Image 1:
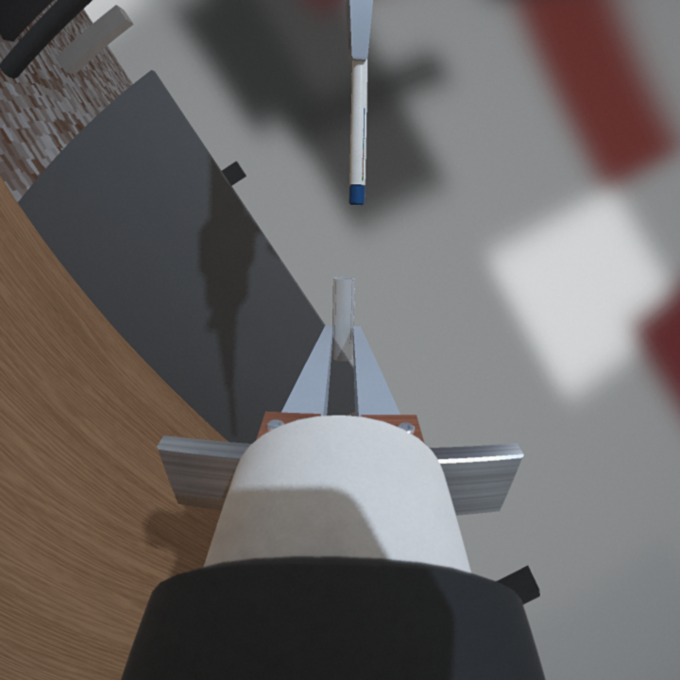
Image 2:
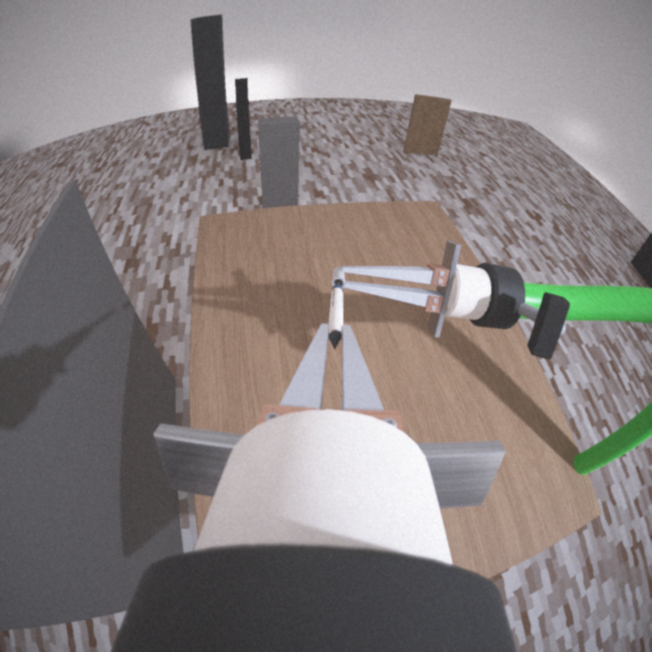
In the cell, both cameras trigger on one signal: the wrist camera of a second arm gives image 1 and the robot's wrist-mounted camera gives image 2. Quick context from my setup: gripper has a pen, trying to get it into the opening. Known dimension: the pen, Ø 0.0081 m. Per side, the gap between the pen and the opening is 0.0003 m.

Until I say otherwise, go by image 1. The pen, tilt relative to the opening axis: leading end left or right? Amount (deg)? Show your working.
Leading end at (356, 205)
50 mm back along its center line: (358, 114)
If it were straight, that would be at (358, 114)
The difference has a component of 0.0 px left
At about 1.93 px/mm, that's 0.0 / 1.93 = 0.0 mm
Its rear end leans asin(0.0 / 50) = 0° that way
Final answer: 0°
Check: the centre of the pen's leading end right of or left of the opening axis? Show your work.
Leading end at (356, 205), opening at (344, 278)
Gap along the axis ≈ 38.3 mm
Pushed straight in, it lands at (354, 278)
Its miss has a component of 10.3 px right
Scale that way ≈ 1.91 px/mm
Offset = 10.3 / 1.91 = 5.4 mm
Final answer: Right
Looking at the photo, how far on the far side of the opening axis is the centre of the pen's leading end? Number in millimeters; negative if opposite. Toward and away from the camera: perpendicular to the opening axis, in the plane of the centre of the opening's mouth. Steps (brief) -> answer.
Image 1: leading end at (356, 205), opening at (344, 278)
Image 2: leading end at (337, 289), opening at (338, 283)
Let g be the gap along the axis, d the offset away from image 1's camera, and s the offset to the right in image 1
s ≈ 5.4 mm
In image 1 it looks 38.2 mm out along the axis: 0.99 g + 0.13 d = 38.2
In image 2 it looks -0.7 mm across the axis (right is positive): -0.99 d + 0.12 s = -0.7
Solving: g = 38.4 mm, d = 1.4 mm
Final answer: 1.4
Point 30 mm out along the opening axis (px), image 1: (345, 220)
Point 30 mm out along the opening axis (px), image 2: (338, 292)
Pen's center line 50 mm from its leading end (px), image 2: (336, 310)
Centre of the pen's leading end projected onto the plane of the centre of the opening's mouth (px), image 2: (337, 277)
